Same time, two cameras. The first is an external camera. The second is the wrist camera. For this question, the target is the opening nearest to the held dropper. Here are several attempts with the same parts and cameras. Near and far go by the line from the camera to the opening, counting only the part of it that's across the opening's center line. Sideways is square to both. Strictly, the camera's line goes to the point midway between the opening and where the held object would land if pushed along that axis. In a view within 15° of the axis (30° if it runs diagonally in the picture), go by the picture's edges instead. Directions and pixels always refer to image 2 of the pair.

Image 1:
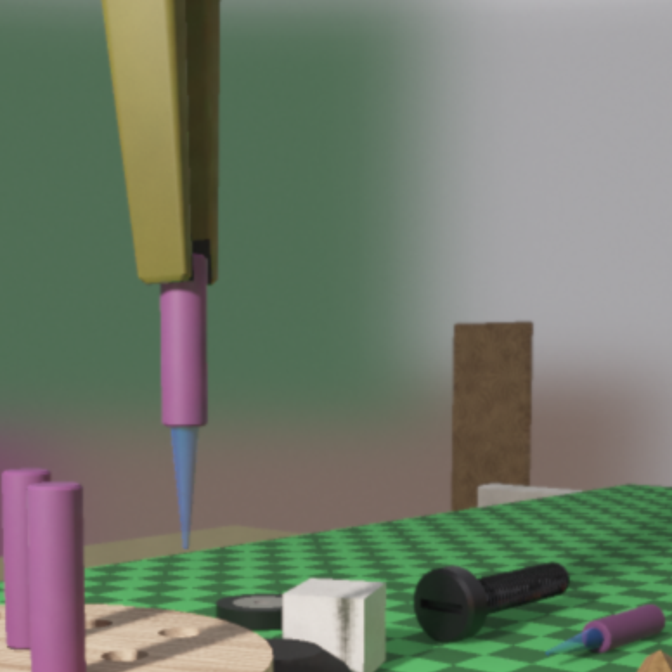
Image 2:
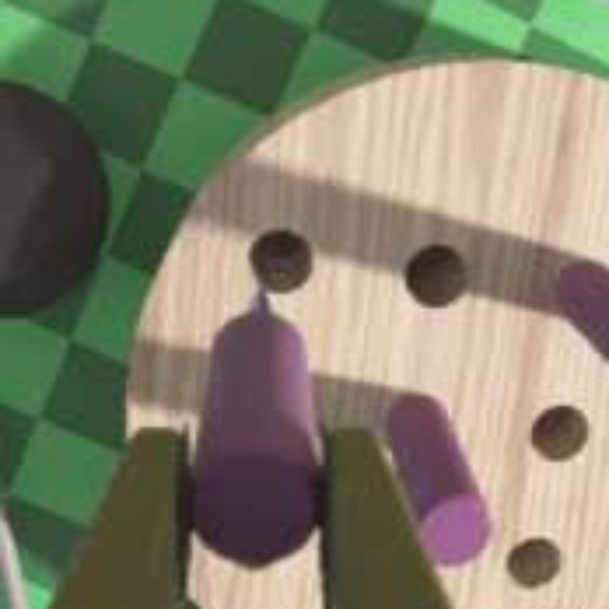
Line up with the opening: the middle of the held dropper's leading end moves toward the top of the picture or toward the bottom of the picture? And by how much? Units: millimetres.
Down, 0.8 mm

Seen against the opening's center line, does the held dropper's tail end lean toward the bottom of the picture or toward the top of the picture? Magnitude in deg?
0.0°
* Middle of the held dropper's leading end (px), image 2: [260, 290]
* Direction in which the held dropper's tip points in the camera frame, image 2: [0.00, -0.25, 0.97]

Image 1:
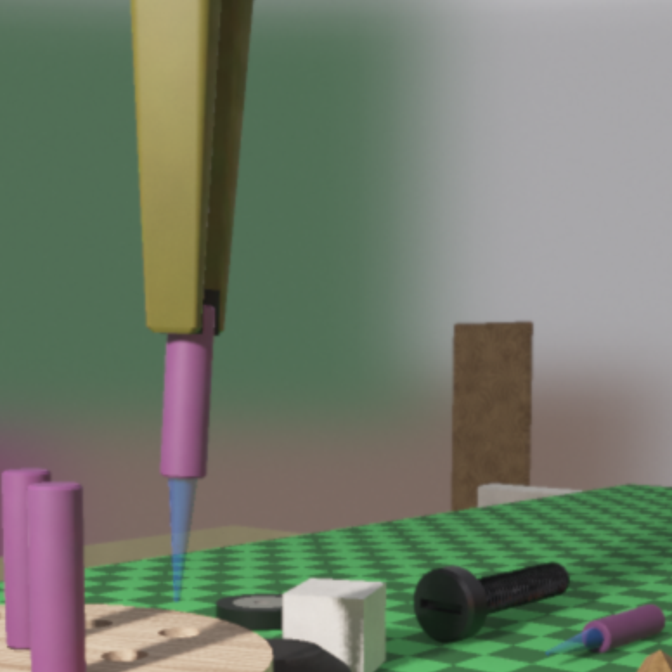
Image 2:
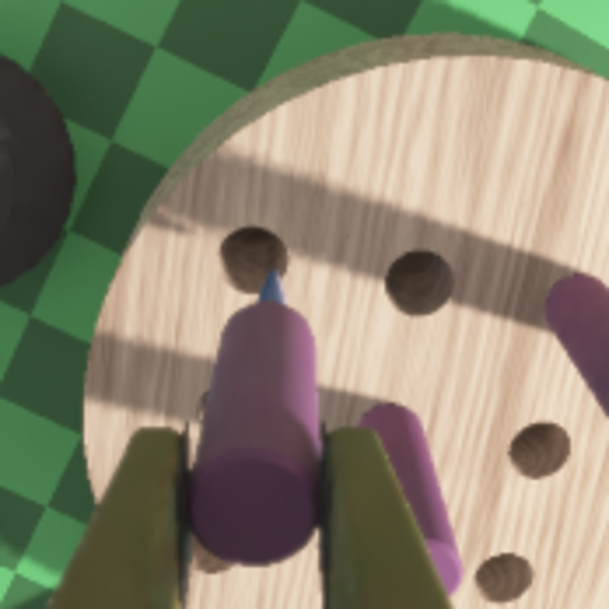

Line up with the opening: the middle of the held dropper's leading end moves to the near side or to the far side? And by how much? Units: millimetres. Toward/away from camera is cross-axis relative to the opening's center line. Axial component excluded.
Far side, 0.9 mm

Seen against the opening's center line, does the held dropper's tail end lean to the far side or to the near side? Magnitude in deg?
Near side, 3.0°
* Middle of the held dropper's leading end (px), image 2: [273, 274]
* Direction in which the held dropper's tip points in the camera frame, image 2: [0.03, -0.28, 0.96]

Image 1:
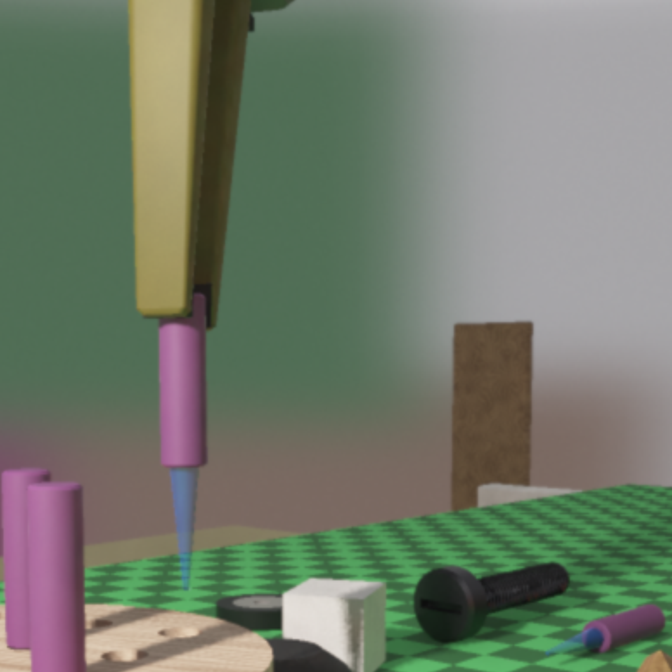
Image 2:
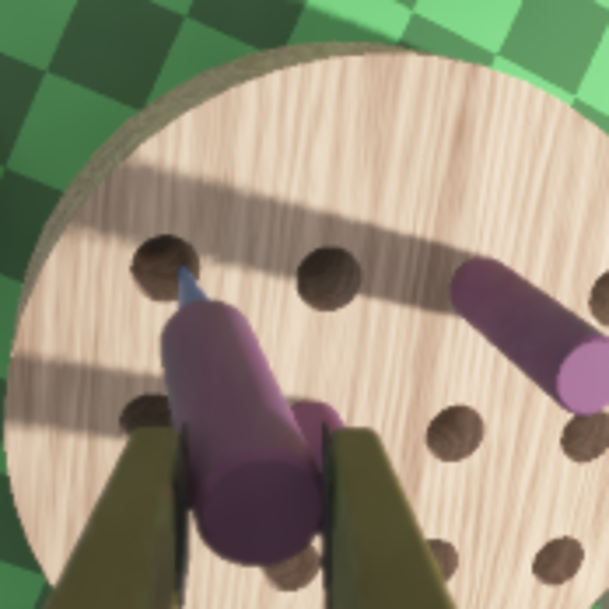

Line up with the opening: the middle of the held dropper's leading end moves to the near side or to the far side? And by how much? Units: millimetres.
Far side, 2.7 mm

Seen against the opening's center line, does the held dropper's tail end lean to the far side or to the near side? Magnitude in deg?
Far side, 0.4°
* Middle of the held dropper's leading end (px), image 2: [182, 271]
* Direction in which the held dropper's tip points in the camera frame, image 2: [-0.16, -0.29, 0.94]

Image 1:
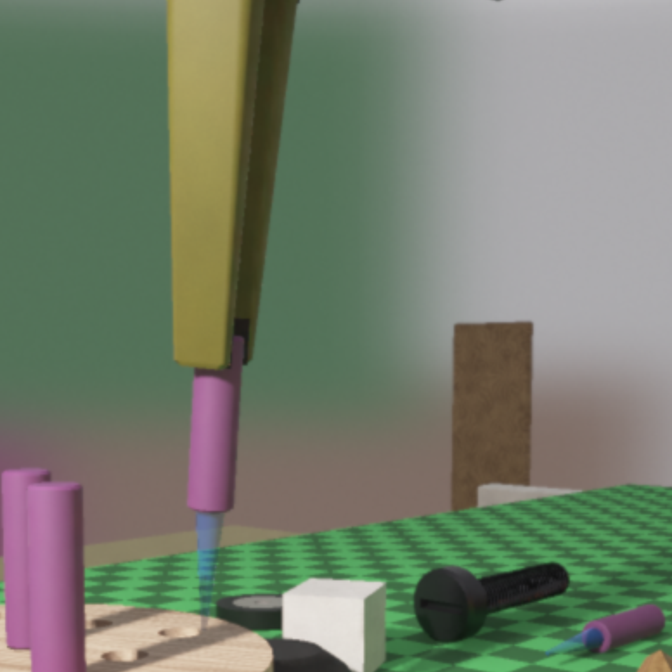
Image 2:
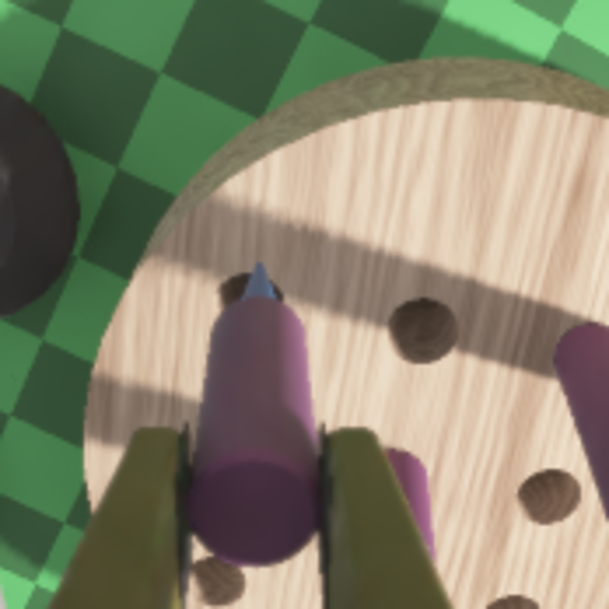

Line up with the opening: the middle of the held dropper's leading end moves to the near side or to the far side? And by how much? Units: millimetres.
Far side, 10.2 mm

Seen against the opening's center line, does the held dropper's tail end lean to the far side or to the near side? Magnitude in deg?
Near side, 6.1°
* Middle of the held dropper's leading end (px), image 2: [259, 266]
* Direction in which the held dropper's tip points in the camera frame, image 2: [0.00, -0.30, 0.95]

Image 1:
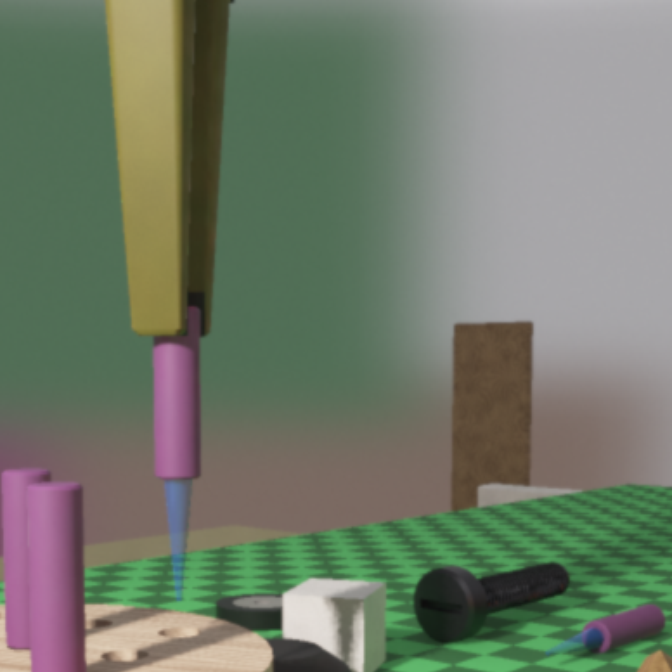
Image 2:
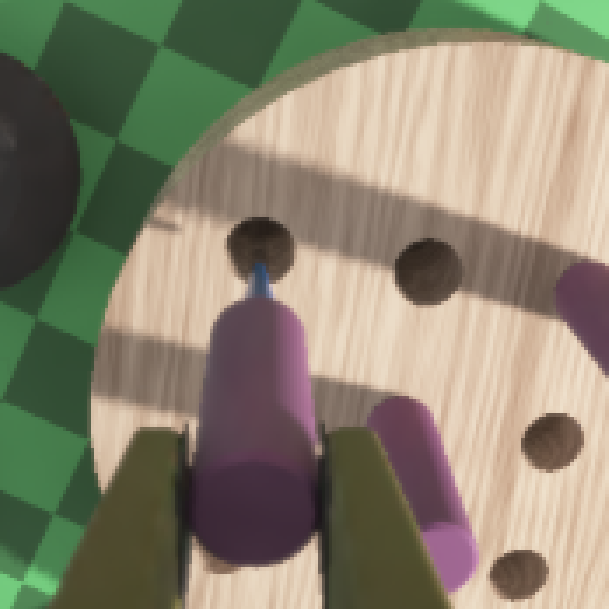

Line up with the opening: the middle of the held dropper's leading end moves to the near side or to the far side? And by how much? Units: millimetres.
0.0 mm

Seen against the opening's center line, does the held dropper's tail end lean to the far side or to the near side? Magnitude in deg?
0.0°
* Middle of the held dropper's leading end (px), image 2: [259, 266]
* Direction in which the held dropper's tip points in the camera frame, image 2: [0.00, -0.30, 0.95]

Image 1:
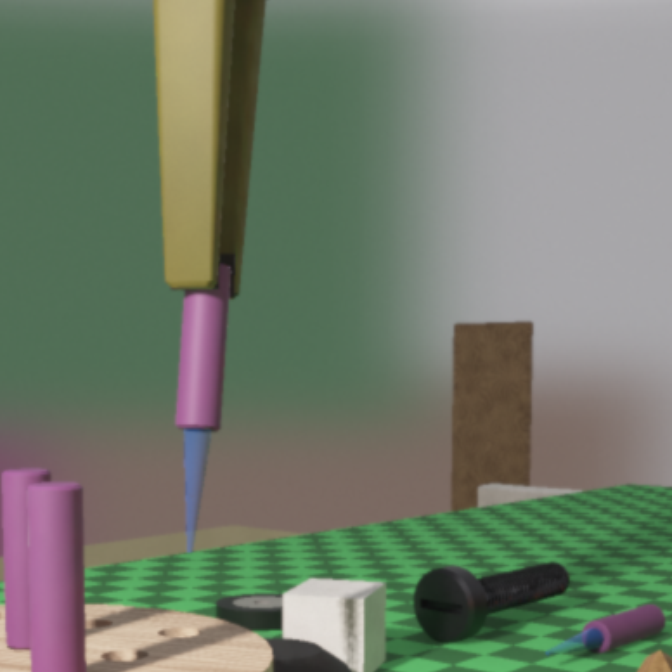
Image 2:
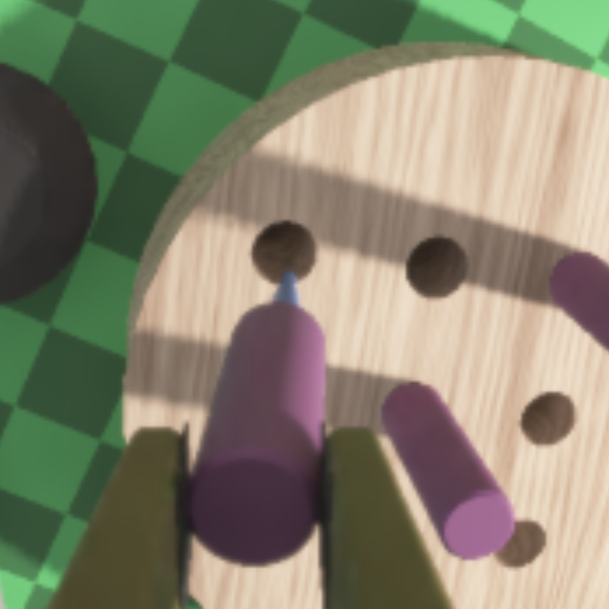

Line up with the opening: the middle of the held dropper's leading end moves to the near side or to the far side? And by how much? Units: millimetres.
Far side, 3.8 mm

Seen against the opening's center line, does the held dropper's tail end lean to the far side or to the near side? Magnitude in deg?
Near side, 4.7°
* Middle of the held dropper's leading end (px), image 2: [289, 275]
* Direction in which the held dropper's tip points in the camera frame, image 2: [0.06, -0.28, 0.96]
